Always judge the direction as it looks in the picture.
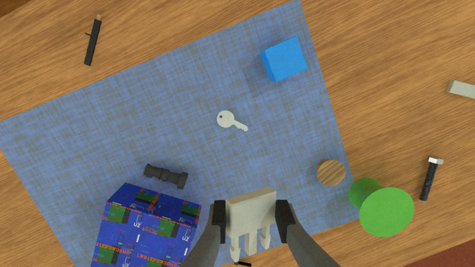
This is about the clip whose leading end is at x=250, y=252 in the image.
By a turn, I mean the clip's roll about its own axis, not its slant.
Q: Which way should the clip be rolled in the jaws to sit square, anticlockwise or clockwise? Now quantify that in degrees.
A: 27 degrees clockwise
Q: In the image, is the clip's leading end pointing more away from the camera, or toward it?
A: Away
